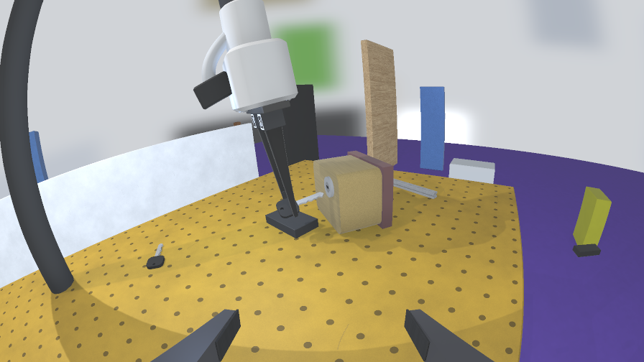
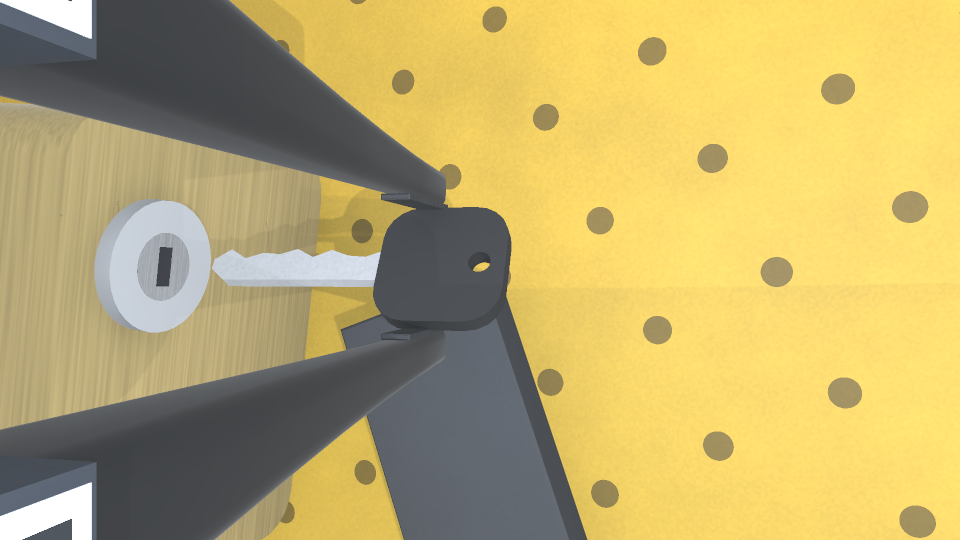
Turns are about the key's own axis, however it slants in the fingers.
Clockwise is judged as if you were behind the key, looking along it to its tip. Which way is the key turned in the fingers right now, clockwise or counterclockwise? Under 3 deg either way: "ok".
clockwise
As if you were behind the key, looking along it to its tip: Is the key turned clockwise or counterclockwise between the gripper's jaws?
clockwise
